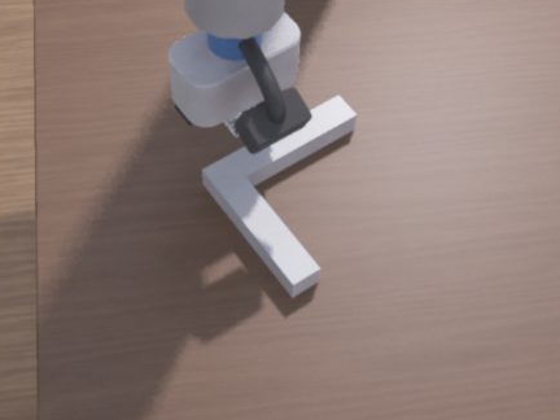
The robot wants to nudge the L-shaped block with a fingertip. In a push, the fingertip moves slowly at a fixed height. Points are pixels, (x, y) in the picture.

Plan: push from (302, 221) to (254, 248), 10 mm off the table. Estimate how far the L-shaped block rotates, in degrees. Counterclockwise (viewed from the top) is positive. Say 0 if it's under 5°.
-18
